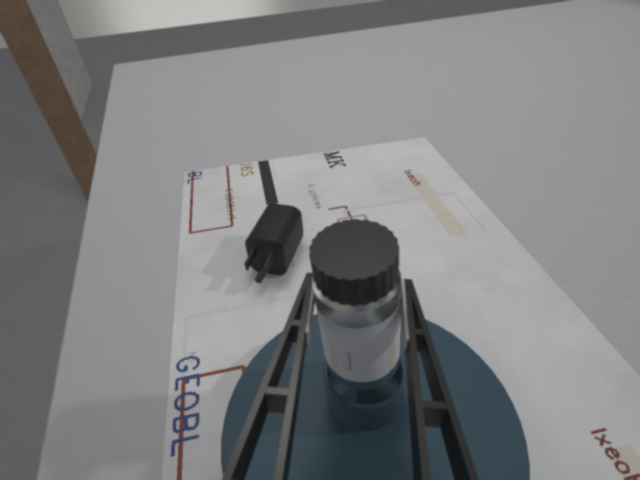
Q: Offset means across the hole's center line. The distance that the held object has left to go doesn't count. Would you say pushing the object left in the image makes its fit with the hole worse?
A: Yes
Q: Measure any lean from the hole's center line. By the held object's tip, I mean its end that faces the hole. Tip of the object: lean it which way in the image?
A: Left
